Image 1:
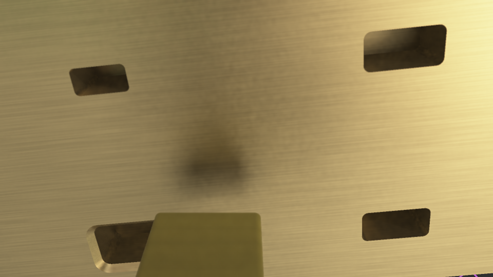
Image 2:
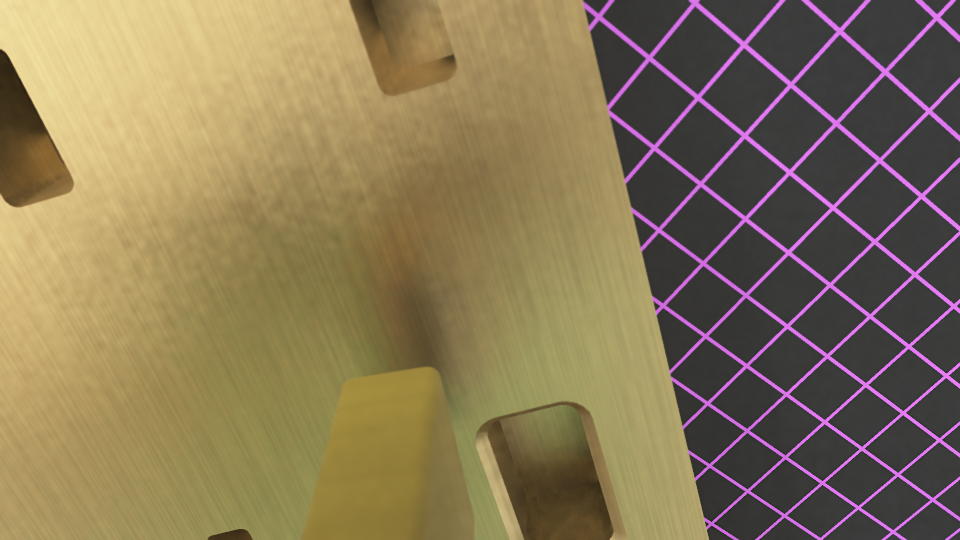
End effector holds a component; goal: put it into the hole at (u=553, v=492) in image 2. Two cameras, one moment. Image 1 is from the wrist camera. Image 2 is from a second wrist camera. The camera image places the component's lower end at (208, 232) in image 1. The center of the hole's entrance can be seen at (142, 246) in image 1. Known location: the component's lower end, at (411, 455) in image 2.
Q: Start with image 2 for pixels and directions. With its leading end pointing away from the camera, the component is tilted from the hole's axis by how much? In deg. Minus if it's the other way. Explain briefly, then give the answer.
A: Leading end at (411, 455)
10 mm back along its center line: (404, 516)
If it were straight, that would be at (404, 516)
The difference has a component of 0.0 px closer to the camera
At about 7.63 px/mm, that's 0.0 / 7.63 = 0.0 mm
Its rear end leans asin(0.0 / 10) = 0° that way
=> 0

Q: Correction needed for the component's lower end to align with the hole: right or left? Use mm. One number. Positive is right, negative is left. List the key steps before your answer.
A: Leading end at (411, 455), hole at (553, 492)
Gap along the axis ≈ 13.1 mm
Pushed straight in, it lands at (418, 391)
Its miss has a component of 132.8 px left
Scale that way ≈ 7.59 px/mm
Offset = 132.8 / 7.59 = 17.5 mm
=> 17.5

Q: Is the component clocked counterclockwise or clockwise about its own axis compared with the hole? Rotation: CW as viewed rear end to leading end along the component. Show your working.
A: Across its leading end, its midline runs from (364, 462) to (458, 448)
Matched to the hole, that would run from (366, 466) to (457, 444)
So it's rolled about 6° clockwise
=> Clockwise

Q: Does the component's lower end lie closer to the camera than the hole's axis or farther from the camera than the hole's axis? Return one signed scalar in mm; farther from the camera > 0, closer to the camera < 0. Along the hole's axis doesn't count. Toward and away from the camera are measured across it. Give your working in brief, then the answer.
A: Image 2: leading end at (411, 455), hole at (553, 492)
Image 1: leading end at (208, 232), hole at (142, 246)
Let g be the gap along the axis, d the offset away from image 2's camera, and s the offset to the right in image 2
s ≈ -17.5 mm
In image 2 it looks -5.6 mm out along the axis: 0.64 g + 0.76 d + 0.09 s = -5.6
In image 1 it looks 12.8 mm across the axis (right is positive): -0.98 d + 0.19 s = 12.8
Solving: g = 13.3 mm, d = -16.5 mm
=> -16.5

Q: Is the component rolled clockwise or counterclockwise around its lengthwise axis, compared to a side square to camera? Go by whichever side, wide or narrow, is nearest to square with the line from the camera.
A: Counterclockwise
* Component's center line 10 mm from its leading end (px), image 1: (204, 263)
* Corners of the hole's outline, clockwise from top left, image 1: (90, 230), (184, 222), (192, 261), (102, 268)
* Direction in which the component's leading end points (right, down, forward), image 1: [0.00, -0.42, 0.91]
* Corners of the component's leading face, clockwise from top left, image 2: (339, 378), (437, 363), (476, 526), (387, 538)
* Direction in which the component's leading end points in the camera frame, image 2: [0.00, -0.42, 0.91]
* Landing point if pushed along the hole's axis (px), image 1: (212, 199)
